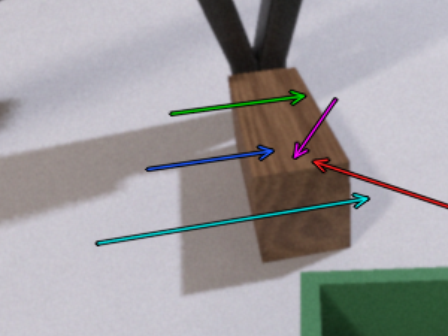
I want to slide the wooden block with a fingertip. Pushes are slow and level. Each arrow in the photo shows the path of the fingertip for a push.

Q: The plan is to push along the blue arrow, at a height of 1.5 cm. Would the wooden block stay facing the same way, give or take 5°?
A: Yes
